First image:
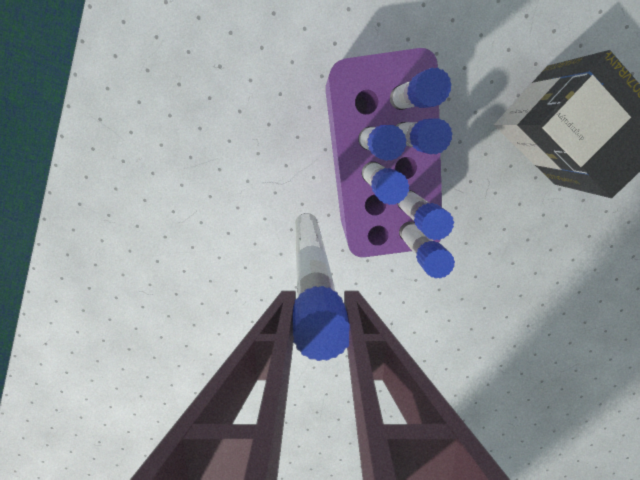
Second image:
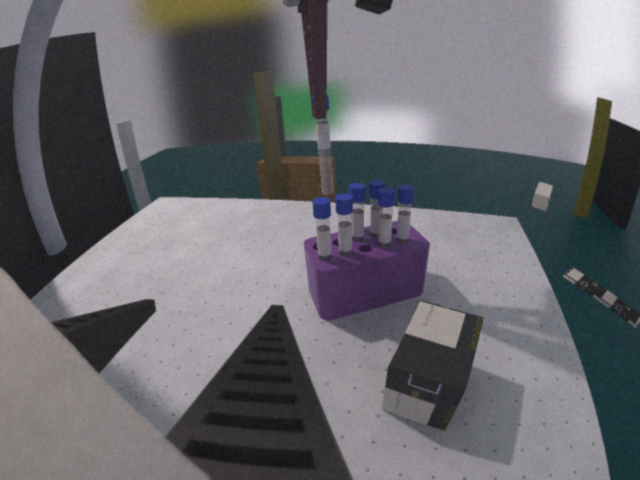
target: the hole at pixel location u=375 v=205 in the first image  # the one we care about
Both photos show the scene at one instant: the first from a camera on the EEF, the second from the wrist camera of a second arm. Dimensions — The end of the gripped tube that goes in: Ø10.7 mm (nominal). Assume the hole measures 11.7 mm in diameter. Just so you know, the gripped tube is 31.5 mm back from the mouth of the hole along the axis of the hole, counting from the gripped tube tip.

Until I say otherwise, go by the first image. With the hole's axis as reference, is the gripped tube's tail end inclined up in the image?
no
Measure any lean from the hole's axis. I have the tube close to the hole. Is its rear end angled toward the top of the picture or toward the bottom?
Bottom
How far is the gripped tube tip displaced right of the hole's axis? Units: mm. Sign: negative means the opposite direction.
-37
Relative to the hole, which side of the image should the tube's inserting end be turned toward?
Right
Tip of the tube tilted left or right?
Left
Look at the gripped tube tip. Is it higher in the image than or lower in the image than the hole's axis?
lower
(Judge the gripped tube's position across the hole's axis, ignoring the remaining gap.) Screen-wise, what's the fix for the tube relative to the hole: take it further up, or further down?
Take it further up on the screen.
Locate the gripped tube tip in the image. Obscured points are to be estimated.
(306, 223)
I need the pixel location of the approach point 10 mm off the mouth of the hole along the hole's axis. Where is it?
(378, 209)
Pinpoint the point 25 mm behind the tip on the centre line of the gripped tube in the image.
(309, 241)
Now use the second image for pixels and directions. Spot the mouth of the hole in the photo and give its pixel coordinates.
(339, 242)
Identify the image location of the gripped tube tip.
(328, 192)
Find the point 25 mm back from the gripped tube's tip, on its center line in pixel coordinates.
(326, 167)
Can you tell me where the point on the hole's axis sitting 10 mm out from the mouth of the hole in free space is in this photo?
(338, 232)
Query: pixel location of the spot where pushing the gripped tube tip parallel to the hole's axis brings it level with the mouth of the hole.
(329, 223)
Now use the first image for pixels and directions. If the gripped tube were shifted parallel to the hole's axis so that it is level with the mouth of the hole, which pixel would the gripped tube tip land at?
(307, 208)
